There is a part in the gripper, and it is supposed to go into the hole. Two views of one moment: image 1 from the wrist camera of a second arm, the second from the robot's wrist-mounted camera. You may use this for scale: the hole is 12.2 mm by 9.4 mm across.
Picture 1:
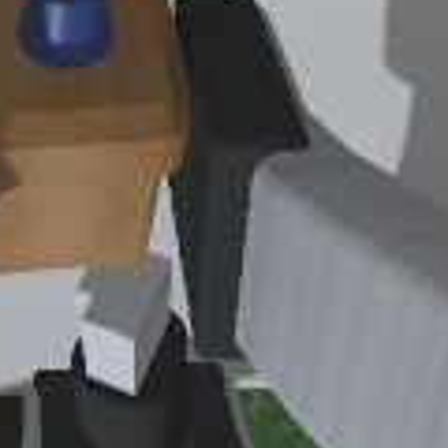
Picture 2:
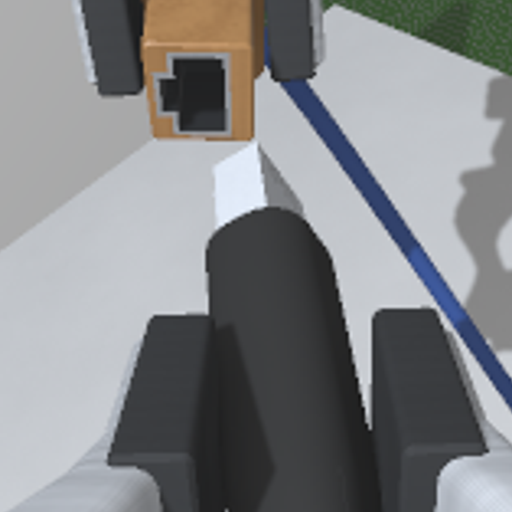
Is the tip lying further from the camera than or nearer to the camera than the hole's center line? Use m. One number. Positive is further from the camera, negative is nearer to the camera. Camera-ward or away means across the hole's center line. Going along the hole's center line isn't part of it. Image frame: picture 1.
0.0010
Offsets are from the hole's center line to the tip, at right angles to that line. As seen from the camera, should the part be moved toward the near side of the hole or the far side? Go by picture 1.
near
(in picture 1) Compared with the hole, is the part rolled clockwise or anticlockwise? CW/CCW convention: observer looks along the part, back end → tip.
Anticlockwise
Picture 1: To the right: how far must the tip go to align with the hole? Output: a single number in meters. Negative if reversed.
-0.0085
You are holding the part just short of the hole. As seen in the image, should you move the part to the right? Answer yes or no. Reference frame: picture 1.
No
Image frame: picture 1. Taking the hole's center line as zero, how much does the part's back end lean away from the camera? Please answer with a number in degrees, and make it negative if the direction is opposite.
-3
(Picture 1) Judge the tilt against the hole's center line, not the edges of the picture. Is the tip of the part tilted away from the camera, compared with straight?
Yes
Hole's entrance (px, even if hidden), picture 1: [57, 197]
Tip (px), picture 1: [127, 288]
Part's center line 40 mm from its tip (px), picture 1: [132, 425]
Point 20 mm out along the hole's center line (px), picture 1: [53, 286]
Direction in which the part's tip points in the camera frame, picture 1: [-0.06, -0.64, -0.76]
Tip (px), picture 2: [258, 184]
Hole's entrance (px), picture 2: [200, 95]
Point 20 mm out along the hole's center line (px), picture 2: [194, 187]
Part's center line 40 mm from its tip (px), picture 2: [293, 417]
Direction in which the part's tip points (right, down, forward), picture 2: [-0.13, -0.77, 0.63]
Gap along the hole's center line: 0.0202 m
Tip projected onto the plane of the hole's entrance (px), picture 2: [258, 91]
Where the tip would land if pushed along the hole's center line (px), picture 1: [143, 199]
